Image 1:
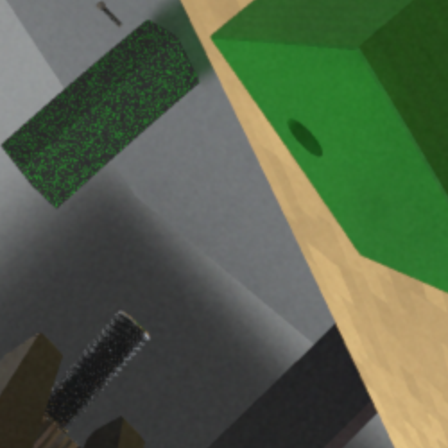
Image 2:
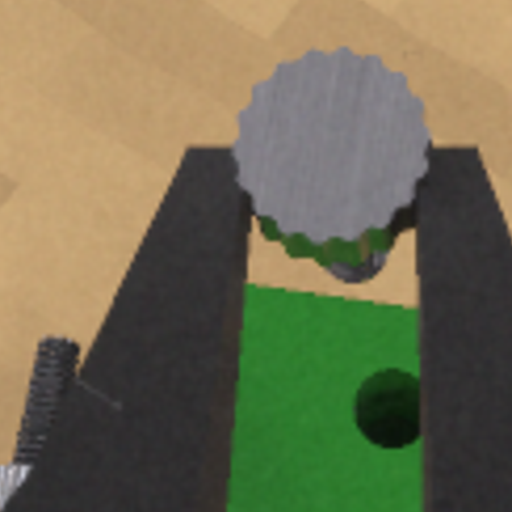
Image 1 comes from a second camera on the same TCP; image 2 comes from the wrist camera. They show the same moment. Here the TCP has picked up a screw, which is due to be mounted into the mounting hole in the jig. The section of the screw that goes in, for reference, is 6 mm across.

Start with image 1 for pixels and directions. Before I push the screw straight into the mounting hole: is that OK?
Not yet. Swing the screw's back end 5° up in the image and 4° away from the camera, pivoting on its tip. Shift the screw 3.1 mm up in the image and 0.9 mm toward the camera. Then slide it straight in.
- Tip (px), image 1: (135, 323)
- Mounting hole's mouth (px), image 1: (304, 137)
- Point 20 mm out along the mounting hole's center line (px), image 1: (204, 229)
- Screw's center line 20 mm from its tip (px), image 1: (40, 432)
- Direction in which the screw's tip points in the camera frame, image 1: [0.63, -0.74, 0.23]
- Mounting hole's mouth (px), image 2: (392, 408)
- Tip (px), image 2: (354, 248)
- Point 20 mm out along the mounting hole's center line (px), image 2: (393, 324)
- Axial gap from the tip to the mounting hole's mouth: 36.0 mm
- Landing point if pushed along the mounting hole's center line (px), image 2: (358, 409)
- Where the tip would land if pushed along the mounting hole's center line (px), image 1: (317, 154)
